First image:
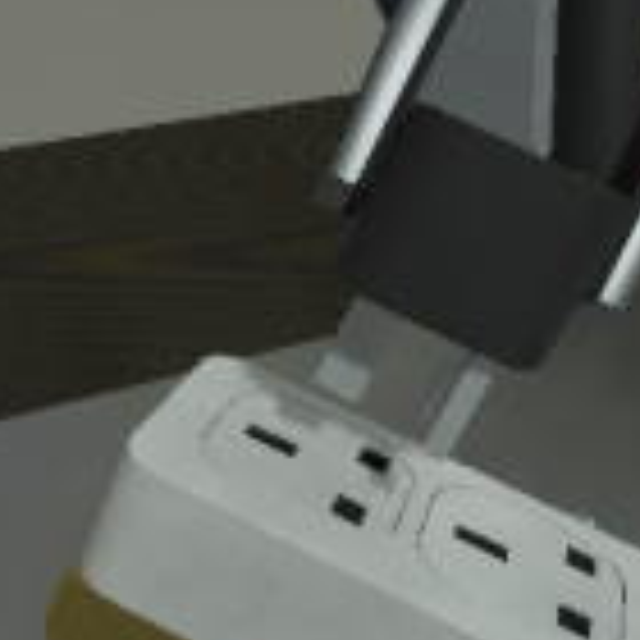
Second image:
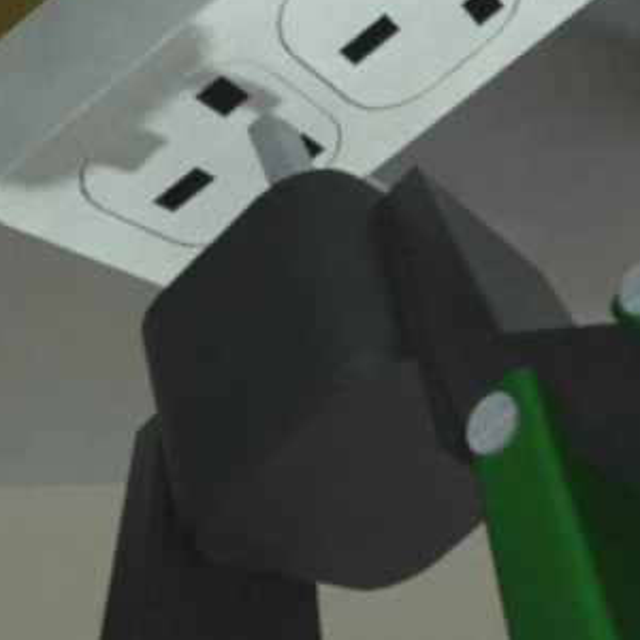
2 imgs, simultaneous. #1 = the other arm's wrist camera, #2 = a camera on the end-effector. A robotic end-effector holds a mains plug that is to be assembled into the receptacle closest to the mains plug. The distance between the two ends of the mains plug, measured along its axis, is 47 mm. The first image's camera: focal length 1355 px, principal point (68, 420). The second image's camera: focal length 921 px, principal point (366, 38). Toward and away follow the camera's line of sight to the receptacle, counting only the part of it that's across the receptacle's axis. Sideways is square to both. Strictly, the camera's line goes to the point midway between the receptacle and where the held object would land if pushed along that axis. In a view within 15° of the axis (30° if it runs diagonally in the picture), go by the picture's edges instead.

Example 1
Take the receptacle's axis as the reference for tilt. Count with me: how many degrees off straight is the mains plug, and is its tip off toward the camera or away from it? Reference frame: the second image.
10 degrees, away from the camera.

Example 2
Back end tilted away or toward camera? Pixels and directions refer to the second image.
toward

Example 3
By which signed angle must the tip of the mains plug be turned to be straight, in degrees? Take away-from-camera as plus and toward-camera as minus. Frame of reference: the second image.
-10°

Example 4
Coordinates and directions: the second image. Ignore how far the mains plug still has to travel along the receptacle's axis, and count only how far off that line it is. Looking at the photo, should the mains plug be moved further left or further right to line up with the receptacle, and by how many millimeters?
Further left, 5.7 mm

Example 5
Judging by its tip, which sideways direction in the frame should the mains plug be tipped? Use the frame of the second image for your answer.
Left

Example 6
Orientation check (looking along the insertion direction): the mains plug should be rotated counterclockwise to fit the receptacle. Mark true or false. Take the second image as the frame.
False

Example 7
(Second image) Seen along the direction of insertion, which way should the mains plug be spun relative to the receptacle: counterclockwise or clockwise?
It should be spun clockwise.

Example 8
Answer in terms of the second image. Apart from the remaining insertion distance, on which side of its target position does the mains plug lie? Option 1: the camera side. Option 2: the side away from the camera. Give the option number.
1

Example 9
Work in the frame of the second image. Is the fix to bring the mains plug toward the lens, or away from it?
Away from the lens, 2.3 mm.
